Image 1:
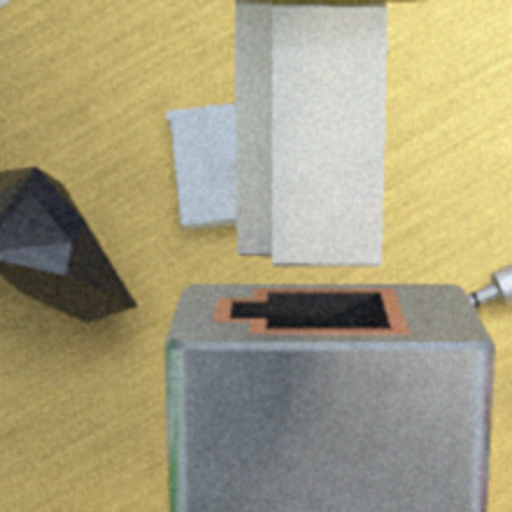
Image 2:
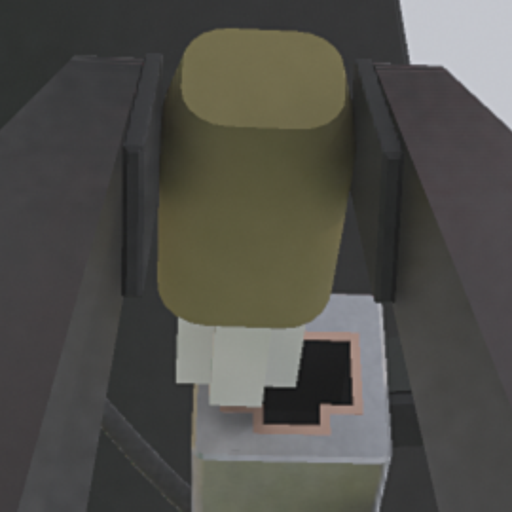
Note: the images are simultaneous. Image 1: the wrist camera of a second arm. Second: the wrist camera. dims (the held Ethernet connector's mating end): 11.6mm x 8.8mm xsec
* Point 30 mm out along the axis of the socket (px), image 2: (308, 190)
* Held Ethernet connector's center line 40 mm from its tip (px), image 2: (262, 89)
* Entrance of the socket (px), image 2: (290, 371)
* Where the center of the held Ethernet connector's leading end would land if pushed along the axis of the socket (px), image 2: (235, 370)
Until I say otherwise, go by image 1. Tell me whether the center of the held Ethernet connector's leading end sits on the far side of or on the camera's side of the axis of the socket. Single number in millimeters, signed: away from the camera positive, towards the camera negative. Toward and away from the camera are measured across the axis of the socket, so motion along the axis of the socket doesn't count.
+6
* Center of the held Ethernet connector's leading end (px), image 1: (324, 250)
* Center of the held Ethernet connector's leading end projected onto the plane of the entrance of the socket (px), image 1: (324, 293)
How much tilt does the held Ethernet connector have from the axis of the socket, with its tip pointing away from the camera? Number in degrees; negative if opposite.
+1.7
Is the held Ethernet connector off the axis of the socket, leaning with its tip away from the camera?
Yes
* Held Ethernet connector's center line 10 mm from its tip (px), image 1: (326, 84)
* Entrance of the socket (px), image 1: (326, 310)
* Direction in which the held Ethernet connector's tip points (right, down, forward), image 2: [-0.06, 0.70, 0.71]
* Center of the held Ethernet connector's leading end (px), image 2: (236, 355)
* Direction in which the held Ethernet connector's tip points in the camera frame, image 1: [0.00, 0.92, 0.40]
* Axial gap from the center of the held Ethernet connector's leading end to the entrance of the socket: 3 mm
